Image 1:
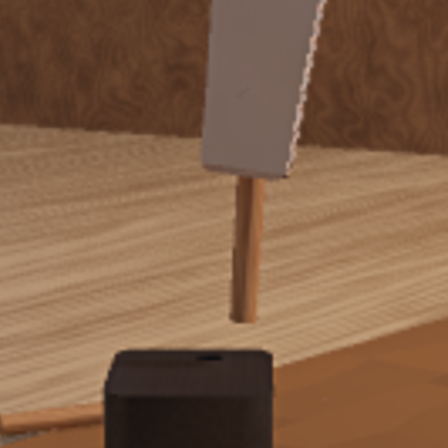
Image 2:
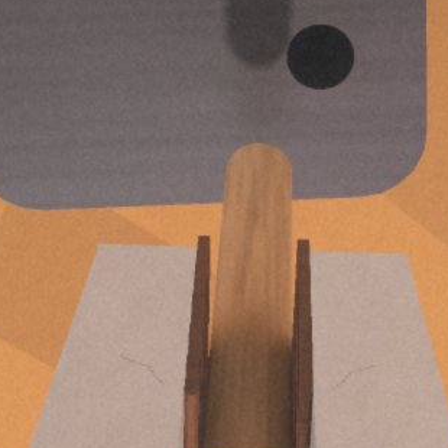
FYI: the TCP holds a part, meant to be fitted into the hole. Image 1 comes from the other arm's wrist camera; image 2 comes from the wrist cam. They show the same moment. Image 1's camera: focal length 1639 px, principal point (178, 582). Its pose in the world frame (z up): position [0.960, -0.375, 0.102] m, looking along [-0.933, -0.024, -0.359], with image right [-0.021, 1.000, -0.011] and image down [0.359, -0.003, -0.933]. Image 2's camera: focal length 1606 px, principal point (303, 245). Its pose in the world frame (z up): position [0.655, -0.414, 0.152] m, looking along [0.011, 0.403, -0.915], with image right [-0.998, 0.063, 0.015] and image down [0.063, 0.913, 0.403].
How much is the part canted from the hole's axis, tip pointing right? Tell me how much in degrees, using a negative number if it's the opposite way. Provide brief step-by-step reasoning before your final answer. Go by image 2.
Tip at (259, 173)
30 mm back along its center line: (249, 382)
If it were straight, that would be at (253, 359)
The difference has a component of 4.9 px left
At about 17.0 px/mm, that's 4.9 / 17.0 = 0.3 mm
Its rear end leans asin(0.3 / 30) = 1° that way, so its tip points right
Answer: 1
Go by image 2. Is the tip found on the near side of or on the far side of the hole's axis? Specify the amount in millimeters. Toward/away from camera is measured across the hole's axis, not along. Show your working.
Image 2: tip at (259, 173), hole at (320, 57)
Image 1: tip at (243, 320), hole at (209, 357)
Let g be the gap along the axis, d the offset away from image 2's camera, and s the offset to the right in image 2
s ≈ -5.0 mm
In image 2 it looks 8.3 mm out along the axis: 0.29 g + 0.95 d + 0.06 s = 8.3
In image 1 it looks 6.8 mm out along the axis: 0.97 g - 0.01 d + 0.23 s = 6.8
Solving: g = 8.3 mm, d = 6.5 mm
Answer: 6.5 mm to the far side
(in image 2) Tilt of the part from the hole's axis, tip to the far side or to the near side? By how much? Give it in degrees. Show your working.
If it were straight, the part would be seen about 21° from end-on
It's seen about 24° from end-on
Its rear end leans 24 - 21 = 3° to the far side, so its tip points to the near side
Answer: 3 degrees to the near side
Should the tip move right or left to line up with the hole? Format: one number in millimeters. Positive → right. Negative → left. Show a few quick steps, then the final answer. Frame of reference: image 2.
Tip at (259, 173), hole at (320, 57)
Gap along the axis ≈ 8.2 mm
Pushed straight in, it lands at (260, 136)
Its miss has a component of 62.4 px left
Scale that way ≈ 12.57 px/mm
Offset = 62.4 / 12.57 = 5.0 mm
Answer: 5.0
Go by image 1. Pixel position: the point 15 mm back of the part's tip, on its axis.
(247, 238)
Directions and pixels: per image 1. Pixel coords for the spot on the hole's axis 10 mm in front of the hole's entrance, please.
(208, 305)
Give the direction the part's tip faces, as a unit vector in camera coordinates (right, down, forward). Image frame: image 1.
[-0.04, 0.93, 0.37]
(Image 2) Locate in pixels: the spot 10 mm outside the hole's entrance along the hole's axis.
(323, 97)
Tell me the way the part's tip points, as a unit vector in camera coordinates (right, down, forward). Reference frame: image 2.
[-0.01, -0.45, 0.89]
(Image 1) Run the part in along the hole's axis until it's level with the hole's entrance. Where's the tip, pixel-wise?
(242, 364)
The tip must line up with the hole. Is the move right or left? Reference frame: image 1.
left
